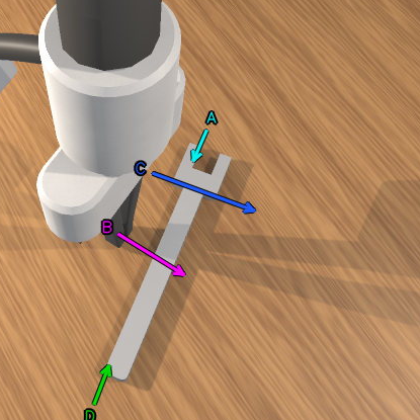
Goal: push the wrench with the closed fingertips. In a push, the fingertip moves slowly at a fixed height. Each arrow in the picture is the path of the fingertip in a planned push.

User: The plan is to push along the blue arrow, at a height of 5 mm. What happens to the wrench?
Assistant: It slides, and turns clockwise by about 35° (seen from above).
